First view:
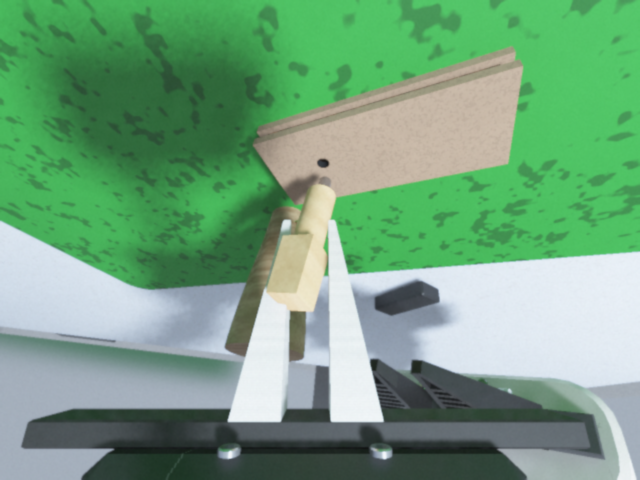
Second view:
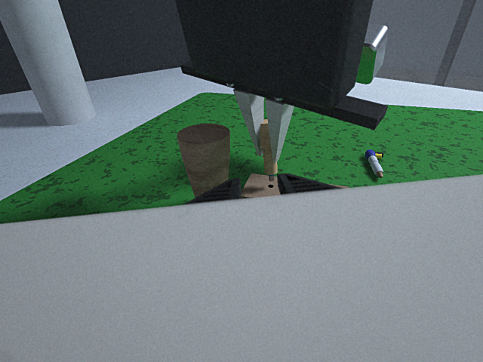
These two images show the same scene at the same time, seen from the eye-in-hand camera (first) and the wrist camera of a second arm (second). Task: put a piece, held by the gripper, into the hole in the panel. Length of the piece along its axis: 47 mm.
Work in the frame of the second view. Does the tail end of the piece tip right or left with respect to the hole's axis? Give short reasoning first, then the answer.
Tip at [271, 180]
30 mm back along its center line: [269, 143]
If it were straight, that would be at [273, 145]
The difference has a component of 4.0 px left
At about 1.39 px/mm, that's 4.0 / 1.39 = 2.9 mm
Its tail end leans asin(2.9 / 30) = 6° that way, so its tip points right
Answer: Left

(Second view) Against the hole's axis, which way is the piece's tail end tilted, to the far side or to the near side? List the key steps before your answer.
Tip at [271, 180]
30 mm back along its center line: [269, 143]
If it were straight, that would be at [273, 145]
The difference has a component of 1.6 px to the far side
At about 0.59 px/mm, that's 1.6 / 0.59 = 2.7 mm
Its tail end leans asin(2.7 / 30) = 5° that way, so its tip points to the near side
Answer: Far side
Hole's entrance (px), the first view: [323, 163]
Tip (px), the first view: [325, 180]
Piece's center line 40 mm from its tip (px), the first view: [296, 280]
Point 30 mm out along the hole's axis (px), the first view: [315, 231]
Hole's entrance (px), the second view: [270, 186]
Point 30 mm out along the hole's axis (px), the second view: [272, 152]
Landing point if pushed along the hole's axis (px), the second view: [271, 187]
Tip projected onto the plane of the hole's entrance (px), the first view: [327, 166]
